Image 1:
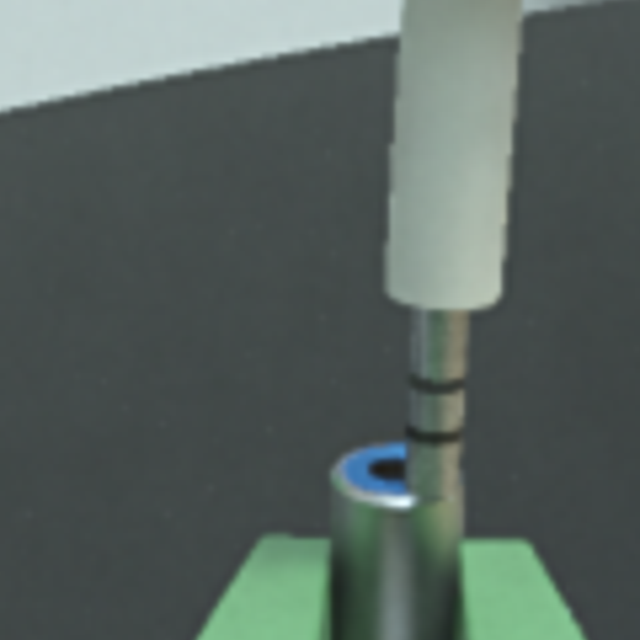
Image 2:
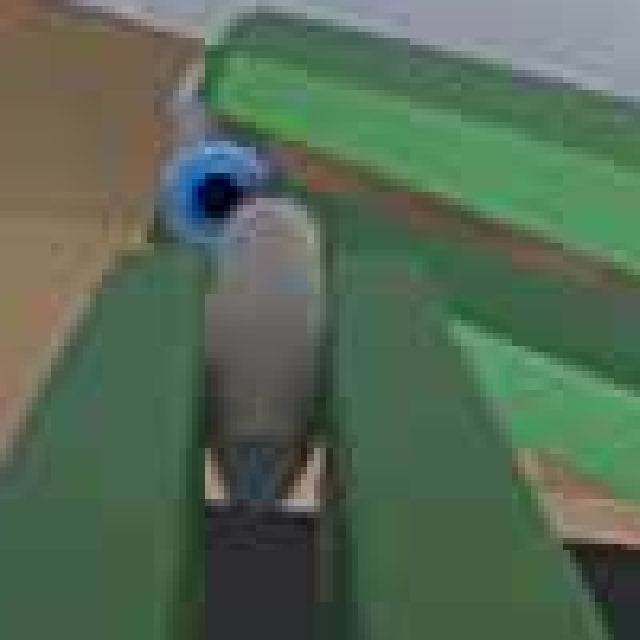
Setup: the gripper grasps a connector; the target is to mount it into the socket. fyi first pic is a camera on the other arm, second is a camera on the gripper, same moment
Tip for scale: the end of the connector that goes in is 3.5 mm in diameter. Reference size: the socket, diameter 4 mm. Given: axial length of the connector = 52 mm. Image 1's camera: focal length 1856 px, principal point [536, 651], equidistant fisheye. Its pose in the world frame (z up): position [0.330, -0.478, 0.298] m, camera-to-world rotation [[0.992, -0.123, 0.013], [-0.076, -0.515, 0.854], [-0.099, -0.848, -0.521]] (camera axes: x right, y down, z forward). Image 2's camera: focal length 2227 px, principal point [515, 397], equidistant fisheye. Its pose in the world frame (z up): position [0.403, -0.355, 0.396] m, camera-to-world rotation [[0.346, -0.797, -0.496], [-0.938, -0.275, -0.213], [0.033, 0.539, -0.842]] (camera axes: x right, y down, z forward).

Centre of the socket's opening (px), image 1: [396, 470]
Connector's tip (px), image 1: [430, 494]
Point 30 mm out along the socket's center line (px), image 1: [410, 27]
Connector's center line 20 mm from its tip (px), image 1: [448, 197]
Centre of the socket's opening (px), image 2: [217, 196]
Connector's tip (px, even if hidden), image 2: [274, 186]
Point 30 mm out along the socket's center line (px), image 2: [205, 350]
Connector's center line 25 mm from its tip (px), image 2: [268, 299]
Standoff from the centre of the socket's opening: 0.2 mm
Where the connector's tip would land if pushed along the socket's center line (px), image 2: [274, 185]
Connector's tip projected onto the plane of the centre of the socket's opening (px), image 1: [430, 497]
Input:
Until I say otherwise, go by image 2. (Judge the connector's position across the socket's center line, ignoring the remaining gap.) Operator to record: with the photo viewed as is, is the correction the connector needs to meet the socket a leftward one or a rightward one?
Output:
Leftward
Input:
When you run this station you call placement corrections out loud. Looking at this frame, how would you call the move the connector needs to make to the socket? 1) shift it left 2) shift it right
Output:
1
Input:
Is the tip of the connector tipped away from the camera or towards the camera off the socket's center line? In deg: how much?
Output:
Away, 2°
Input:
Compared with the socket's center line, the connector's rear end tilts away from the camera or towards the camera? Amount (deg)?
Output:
Towards, 2°
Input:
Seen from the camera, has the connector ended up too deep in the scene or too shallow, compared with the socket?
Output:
Too shallow
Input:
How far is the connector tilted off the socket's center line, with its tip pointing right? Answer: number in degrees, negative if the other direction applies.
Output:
+1
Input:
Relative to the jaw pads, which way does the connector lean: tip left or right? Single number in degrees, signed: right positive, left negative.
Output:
+1
